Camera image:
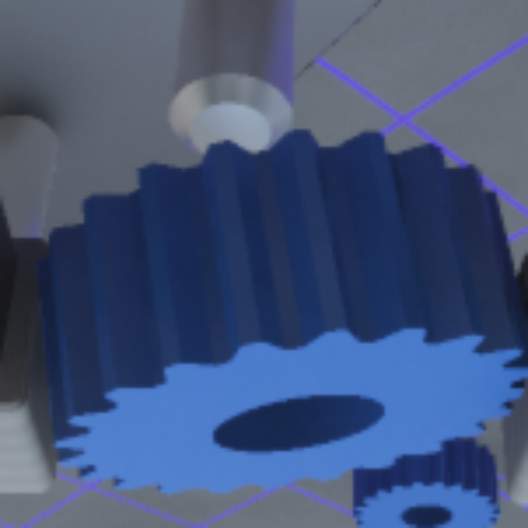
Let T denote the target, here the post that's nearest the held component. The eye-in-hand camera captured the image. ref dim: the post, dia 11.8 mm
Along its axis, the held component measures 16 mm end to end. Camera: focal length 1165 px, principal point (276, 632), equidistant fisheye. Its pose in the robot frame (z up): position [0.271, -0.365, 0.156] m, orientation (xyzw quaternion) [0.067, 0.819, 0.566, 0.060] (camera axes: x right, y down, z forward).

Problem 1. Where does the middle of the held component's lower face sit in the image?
(269, 253)

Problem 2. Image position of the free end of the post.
(230, 132)

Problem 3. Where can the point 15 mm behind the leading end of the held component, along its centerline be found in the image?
(297, 417)

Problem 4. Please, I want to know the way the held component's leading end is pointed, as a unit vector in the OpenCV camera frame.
[-0.15, -0.98, 0.12]

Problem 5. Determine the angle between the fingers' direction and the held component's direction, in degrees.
103°

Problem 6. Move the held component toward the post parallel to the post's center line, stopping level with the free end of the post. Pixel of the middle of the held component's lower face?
(274, 117)

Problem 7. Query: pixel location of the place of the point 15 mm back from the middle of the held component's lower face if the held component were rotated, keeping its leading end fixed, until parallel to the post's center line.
(264, 400)

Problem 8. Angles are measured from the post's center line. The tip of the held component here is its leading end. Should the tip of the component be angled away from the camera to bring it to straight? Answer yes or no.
yes

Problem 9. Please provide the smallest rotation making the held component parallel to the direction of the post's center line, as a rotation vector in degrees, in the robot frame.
[15, 8, 0]

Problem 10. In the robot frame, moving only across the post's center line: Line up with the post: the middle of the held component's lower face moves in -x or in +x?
+x

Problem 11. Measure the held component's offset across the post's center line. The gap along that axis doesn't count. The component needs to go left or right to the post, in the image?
Left

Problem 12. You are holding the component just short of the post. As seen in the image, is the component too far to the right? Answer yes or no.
Yes

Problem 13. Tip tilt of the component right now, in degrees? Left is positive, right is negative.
+11°

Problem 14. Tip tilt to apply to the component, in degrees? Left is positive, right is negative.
-11°

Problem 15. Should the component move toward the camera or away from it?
away

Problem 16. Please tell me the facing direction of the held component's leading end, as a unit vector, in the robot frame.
[0.13, -0.26, -0.96]
